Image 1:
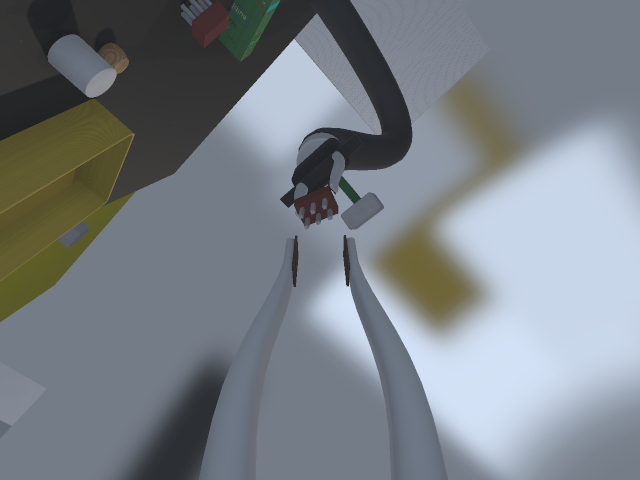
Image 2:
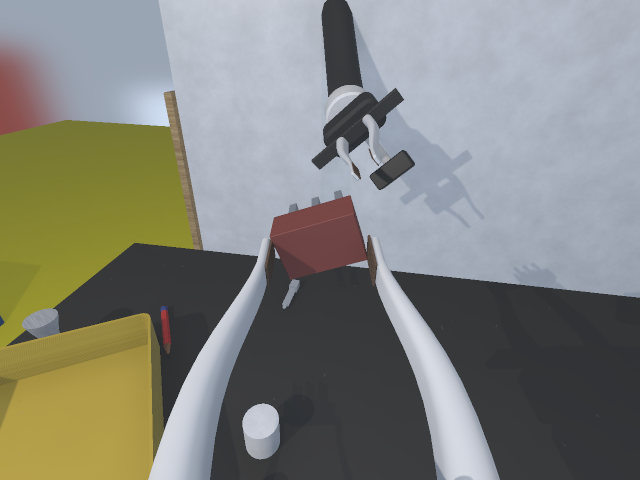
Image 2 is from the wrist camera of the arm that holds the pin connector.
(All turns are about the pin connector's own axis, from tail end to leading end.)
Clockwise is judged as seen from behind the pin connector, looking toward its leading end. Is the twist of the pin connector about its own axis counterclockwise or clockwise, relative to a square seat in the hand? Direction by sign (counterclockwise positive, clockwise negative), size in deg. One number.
+17
